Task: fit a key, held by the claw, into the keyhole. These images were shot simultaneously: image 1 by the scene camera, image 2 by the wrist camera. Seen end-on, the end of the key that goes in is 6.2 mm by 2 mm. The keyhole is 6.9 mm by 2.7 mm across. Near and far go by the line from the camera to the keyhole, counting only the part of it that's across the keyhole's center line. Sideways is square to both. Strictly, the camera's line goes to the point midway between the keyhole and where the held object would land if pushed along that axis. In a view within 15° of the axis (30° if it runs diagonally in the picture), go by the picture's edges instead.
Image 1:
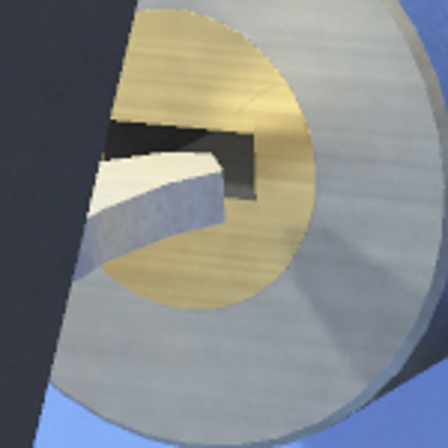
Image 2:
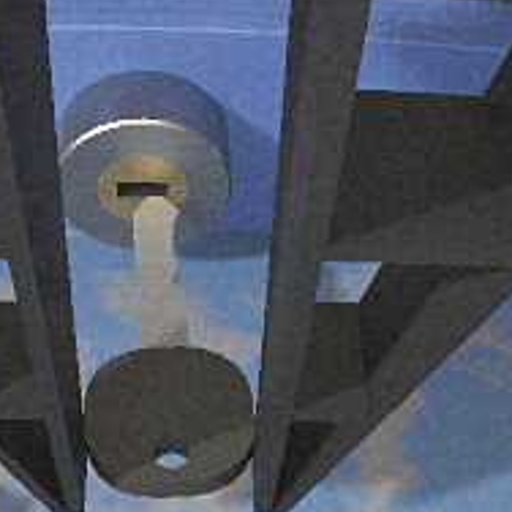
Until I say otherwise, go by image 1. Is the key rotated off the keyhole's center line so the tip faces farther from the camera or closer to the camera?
farther
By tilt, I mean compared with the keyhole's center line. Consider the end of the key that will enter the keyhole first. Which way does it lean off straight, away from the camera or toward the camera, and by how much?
Away from the camera, 3°
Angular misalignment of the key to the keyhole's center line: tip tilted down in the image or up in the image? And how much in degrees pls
2 degrees down
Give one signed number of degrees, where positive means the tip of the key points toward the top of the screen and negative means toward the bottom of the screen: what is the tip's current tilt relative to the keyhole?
-2
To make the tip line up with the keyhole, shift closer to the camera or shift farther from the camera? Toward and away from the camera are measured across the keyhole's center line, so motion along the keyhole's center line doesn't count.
farther
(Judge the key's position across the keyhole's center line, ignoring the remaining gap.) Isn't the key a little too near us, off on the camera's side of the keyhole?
Yes
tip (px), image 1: (191,178)
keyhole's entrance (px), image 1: (178,159)
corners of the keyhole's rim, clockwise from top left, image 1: (101,118), (254,133), (257,201), (104,185)
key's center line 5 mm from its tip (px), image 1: (132,203)
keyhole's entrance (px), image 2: (142,190)
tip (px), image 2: (155,202)
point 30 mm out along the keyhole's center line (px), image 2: (140,366)
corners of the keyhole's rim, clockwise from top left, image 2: (117,182), (168,183), (167,197), (116,197)
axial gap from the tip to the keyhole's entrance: 2.3 mm
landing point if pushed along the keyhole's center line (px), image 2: (156,190)
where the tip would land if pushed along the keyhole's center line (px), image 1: (219,164)
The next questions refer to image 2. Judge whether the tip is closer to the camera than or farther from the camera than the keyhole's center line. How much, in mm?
0.1 mm farther
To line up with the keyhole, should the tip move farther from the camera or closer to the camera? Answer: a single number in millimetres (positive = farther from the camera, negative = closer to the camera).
-0.1
